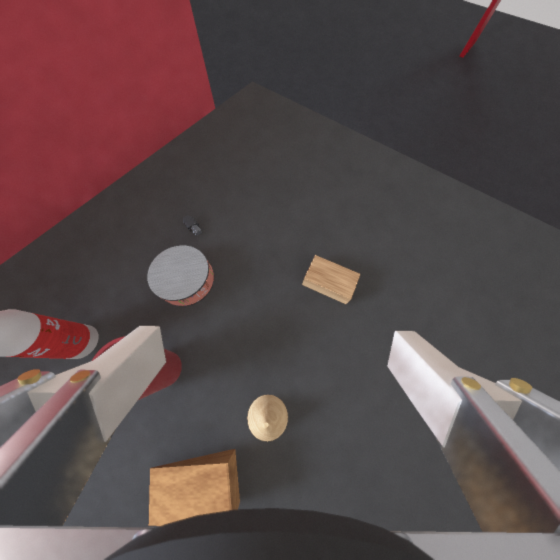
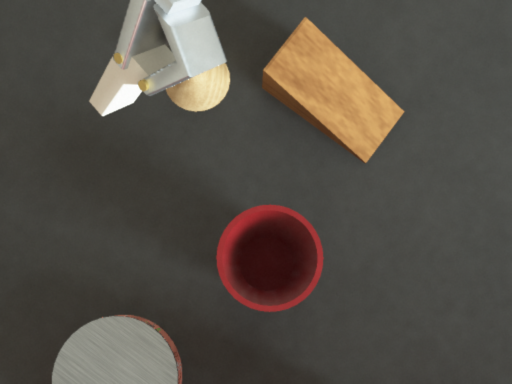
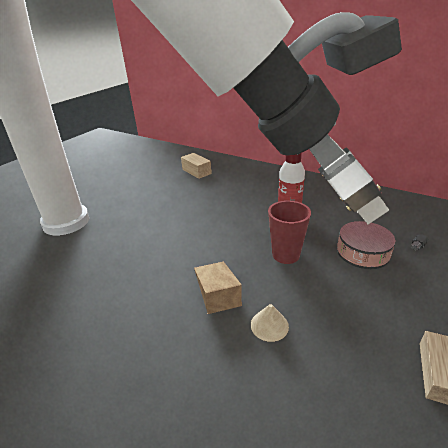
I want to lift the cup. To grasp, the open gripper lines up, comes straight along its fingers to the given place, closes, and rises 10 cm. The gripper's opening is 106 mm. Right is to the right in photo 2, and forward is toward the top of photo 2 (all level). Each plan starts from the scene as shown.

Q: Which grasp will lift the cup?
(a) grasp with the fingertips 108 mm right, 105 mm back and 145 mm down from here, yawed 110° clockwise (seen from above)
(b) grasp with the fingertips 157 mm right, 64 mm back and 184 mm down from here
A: (a)

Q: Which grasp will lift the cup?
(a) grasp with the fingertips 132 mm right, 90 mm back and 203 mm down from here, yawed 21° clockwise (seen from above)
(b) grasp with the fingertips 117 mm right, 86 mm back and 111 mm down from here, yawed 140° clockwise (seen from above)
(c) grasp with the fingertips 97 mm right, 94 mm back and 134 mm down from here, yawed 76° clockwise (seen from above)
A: (c)

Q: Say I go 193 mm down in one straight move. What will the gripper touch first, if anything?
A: Nothing

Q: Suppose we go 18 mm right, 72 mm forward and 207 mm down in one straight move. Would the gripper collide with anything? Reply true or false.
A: true

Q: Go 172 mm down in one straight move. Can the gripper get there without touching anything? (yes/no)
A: yes

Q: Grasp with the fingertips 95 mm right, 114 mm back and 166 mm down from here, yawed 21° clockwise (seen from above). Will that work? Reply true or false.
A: true
